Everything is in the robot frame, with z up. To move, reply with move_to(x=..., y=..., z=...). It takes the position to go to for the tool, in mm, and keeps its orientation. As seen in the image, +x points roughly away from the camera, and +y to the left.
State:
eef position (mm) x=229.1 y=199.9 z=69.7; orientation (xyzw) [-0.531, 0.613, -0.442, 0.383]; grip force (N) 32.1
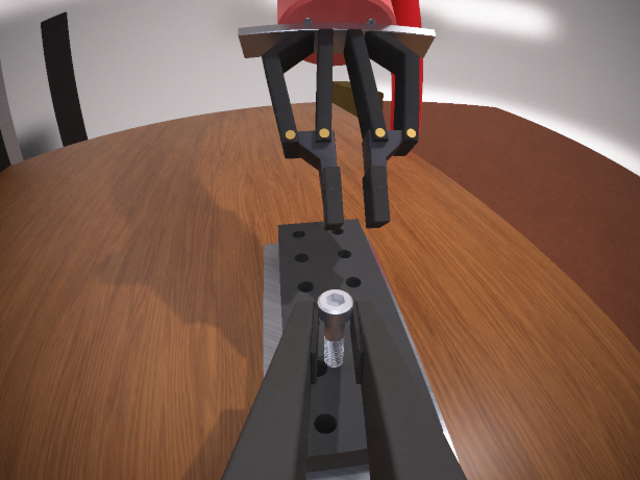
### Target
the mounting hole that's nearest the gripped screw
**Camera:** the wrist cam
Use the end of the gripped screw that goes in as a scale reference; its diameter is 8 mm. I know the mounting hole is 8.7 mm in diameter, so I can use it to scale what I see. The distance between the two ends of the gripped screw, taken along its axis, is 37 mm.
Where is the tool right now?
x=229.1 y=199.9 z=69.7
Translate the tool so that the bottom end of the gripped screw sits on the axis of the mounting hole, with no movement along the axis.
move_to(x=226.2, y=207.4, z=69.7)
